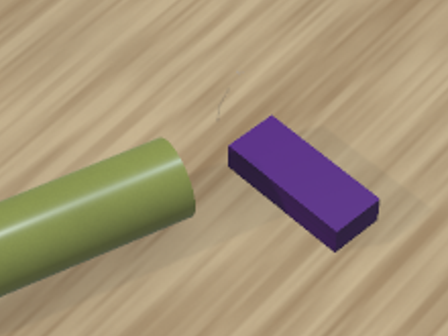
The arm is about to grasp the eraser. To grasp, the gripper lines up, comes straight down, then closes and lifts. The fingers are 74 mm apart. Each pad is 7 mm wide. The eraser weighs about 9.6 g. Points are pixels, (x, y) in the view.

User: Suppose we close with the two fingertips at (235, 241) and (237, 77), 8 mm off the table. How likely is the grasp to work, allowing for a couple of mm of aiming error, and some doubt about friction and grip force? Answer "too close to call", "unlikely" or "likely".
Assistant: unlikely
